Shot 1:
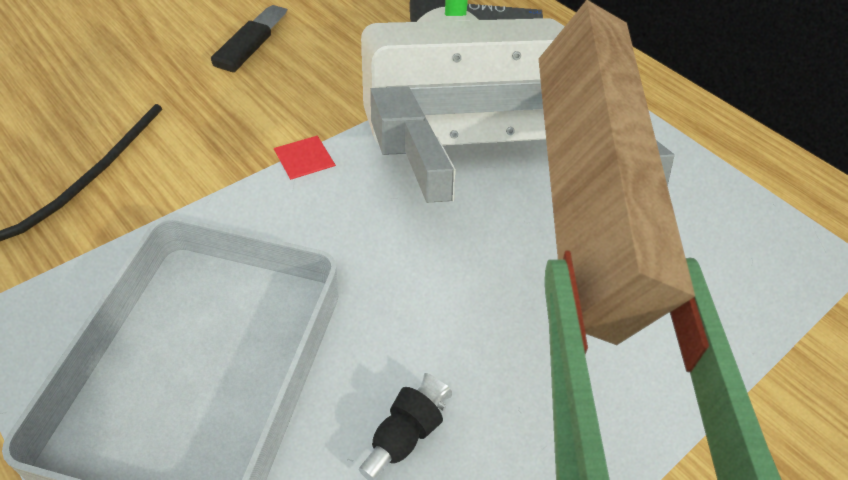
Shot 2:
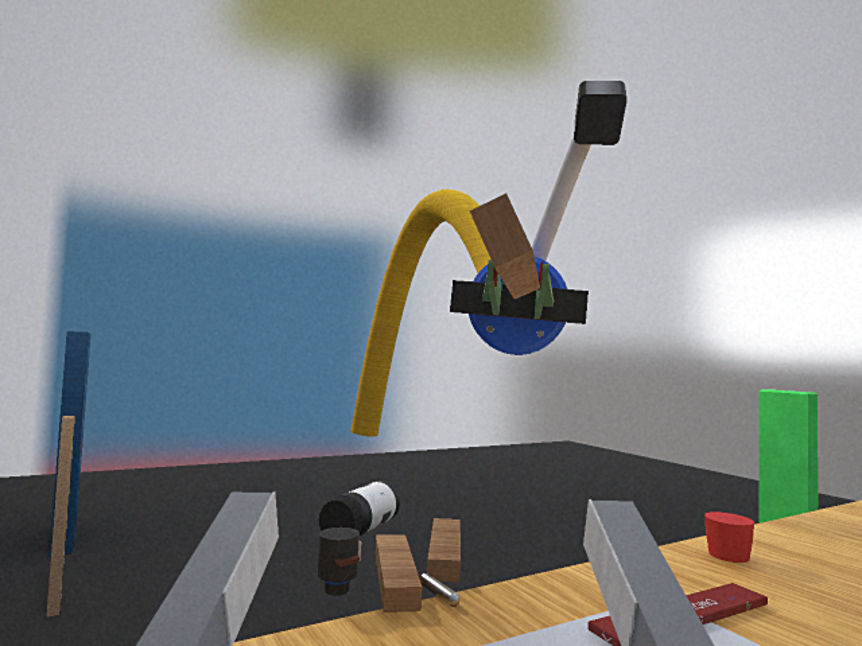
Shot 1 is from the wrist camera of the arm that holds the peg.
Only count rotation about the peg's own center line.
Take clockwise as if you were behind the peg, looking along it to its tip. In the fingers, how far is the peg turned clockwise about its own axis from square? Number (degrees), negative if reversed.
29

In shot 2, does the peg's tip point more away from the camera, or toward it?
toward
